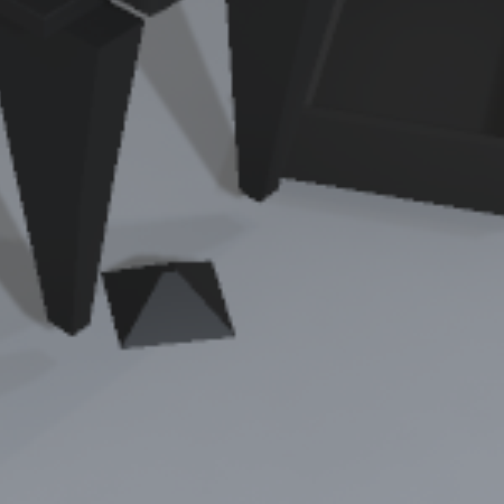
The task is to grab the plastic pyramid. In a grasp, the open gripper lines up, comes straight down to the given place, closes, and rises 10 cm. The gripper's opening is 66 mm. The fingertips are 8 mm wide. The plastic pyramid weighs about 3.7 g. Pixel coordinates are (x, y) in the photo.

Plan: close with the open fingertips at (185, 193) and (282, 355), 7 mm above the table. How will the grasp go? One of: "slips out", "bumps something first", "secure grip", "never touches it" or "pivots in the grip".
never touches it
